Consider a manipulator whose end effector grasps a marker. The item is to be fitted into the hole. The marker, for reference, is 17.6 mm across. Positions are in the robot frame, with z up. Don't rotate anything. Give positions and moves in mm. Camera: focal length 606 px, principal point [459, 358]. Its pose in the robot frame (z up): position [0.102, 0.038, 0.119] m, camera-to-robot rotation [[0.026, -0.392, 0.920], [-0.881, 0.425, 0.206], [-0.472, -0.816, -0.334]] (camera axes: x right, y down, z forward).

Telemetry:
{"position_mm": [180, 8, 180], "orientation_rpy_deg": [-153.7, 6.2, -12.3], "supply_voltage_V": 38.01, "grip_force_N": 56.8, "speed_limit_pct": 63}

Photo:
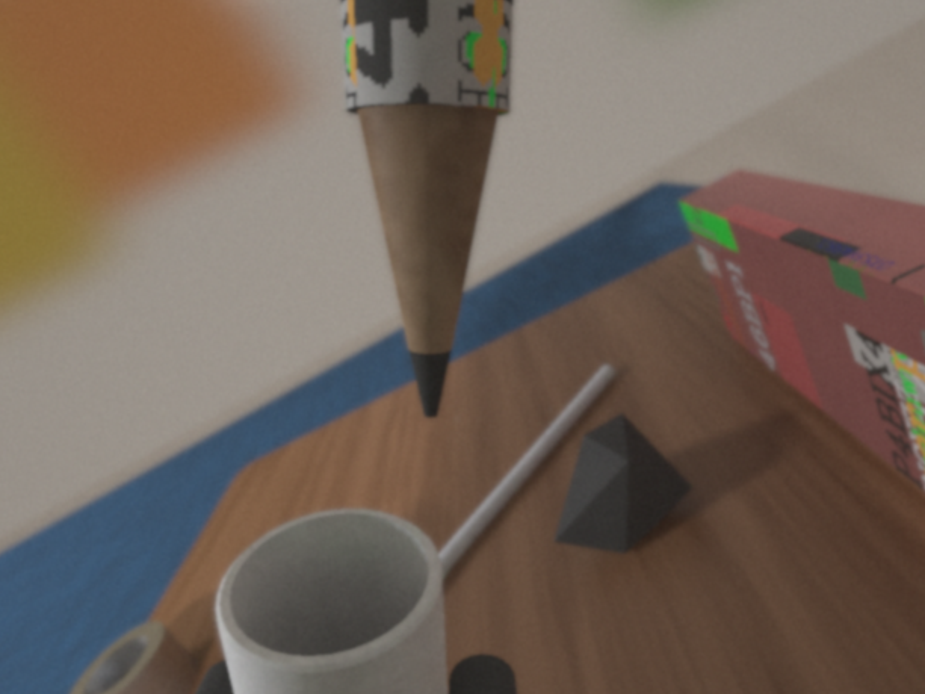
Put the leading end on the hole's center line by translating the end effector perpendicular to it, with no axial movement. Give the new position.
[162, 16, 184]
